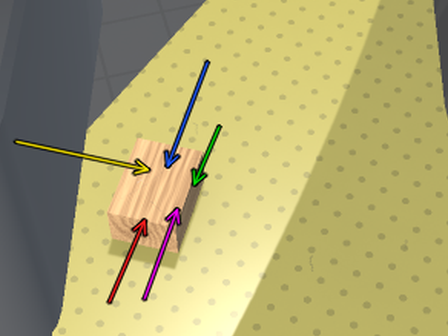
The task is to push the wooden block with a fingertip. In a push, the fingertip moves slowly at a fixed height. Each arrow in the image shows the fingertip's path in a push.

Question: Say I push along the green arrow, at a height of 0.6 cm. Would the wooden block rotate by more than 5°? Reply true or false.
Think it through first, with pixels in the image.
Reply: The push goes from [219, 126] to [194, 183].
In the image, it goes mostly down.
The center of mass is at [157, 194]. Projected to the push's height, it's at [158, 198].
The push's line passes right of the center of mass.
Pushing down, right of the center of mass, turns it clockwise.
Answer: true
